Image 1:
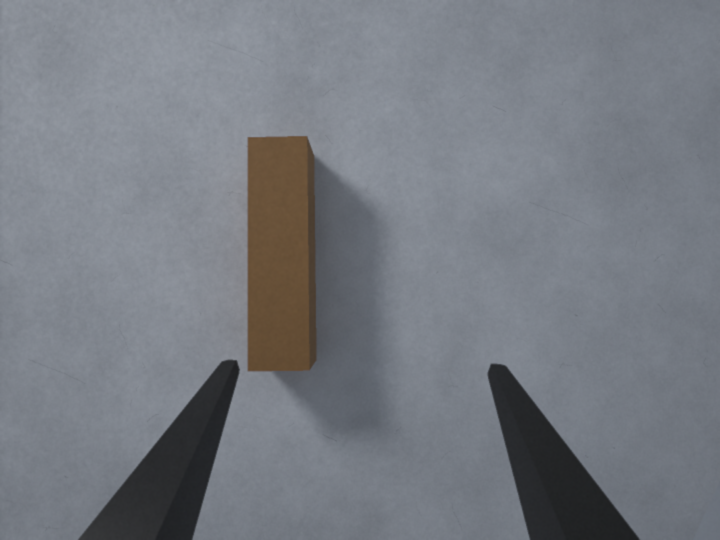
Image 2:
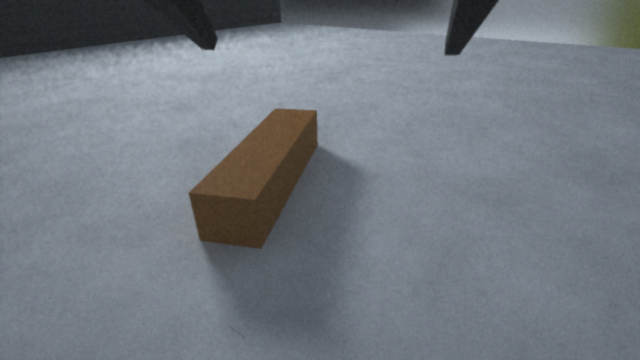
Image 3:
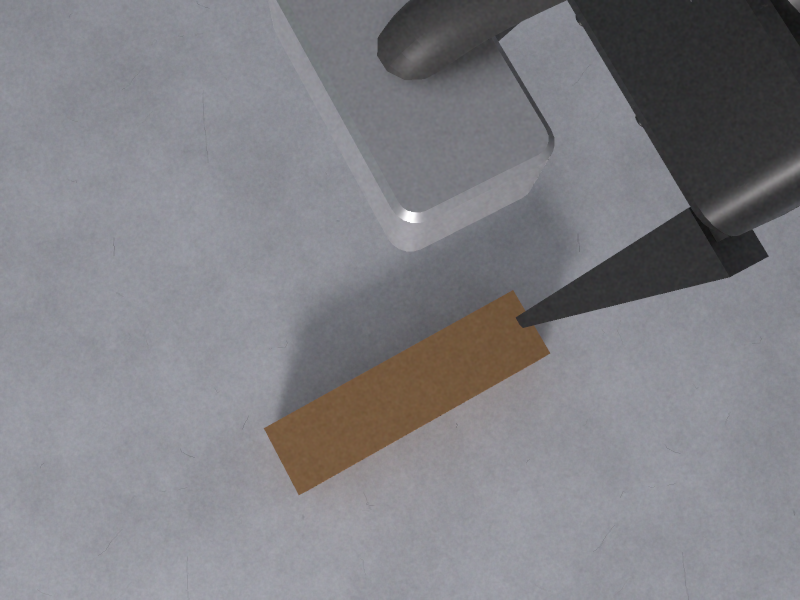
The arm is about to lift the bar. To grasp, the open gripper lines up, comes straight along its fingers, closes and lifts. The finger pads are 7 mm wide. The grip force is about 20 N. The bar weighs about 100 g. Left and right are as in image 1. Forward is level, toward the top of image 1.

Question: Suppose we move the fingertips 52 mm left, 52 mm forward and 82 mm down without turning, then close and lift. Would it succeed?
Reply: Yes.
